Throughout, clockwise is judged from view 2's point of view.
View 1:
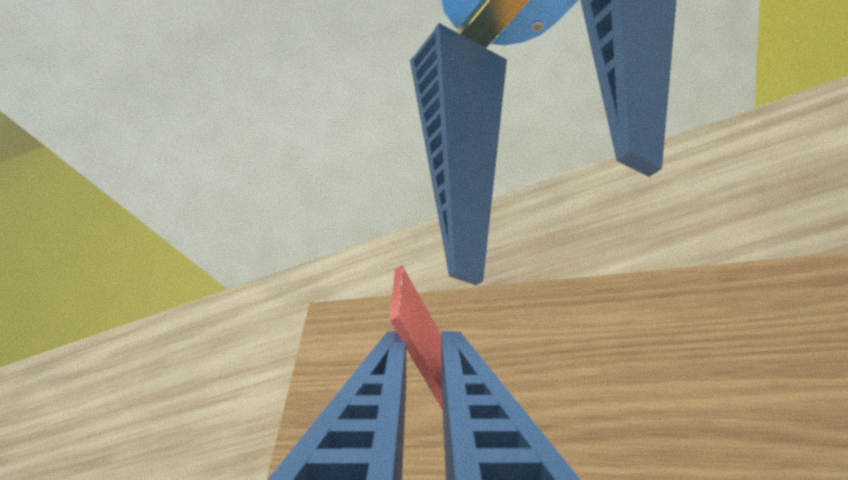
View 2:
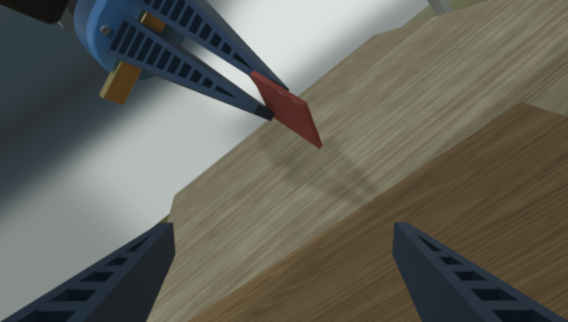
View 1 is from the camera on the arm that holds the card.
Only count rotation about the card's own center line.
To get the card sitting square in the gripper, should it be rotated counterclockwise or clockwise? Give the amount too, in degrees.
Counterclockwise, 27°
